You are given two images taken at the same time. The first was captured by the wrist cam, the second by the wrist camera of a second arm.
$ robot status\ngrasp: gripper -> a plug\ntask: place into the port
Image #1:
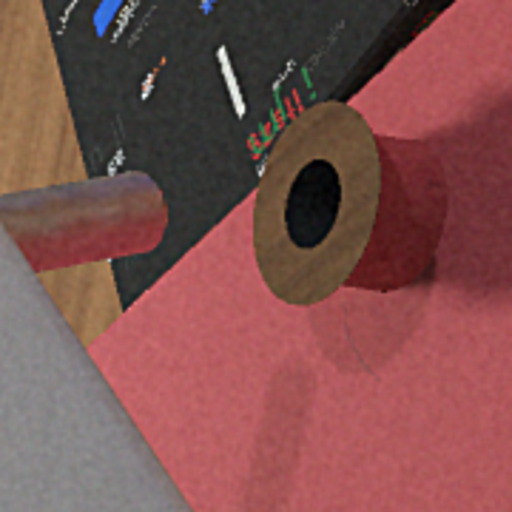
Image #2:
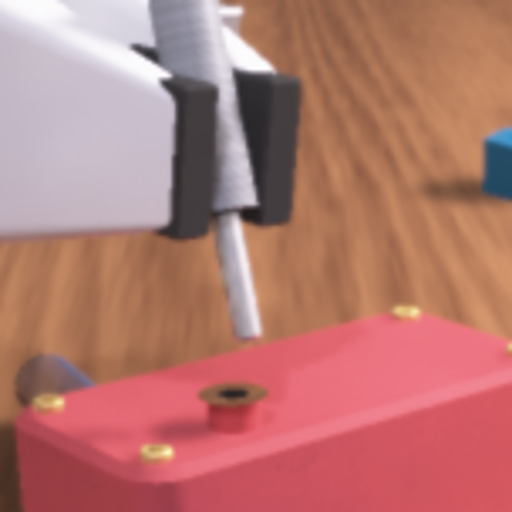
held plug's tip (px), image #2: (248, 340)
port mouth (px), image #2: (233, 393)
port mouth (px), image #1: (313, 204)
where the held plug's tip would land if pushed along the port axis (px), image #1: (278, 227)
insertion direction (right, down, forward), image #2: [0.00, 0.90, 0.43]
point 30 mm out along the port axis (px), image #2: (224, 179)
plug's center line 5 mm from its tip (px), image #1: (63, 225)
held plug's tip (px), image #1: (149, 209)

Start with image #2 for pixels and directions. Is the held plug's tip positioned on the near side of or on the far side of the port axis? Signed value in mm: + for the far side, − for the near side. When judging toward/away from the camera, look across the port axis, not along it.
1

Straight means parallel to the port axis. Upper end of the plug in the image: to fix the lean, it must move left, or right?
right

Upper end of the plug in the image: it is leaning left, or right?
left

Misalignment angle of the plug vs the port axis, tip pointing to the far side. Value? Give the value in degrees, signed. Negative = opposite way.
-15

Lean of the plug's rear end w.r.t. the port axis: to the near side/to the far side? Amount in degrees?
far side, 15 degrees
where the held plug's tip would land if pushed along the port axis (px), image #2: (250, 390)
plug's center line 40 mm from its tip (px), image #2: (191, 47)

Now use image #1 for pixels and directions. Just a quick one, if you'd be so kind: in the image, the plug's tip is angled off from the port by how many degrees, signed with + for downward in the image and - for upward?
-15°
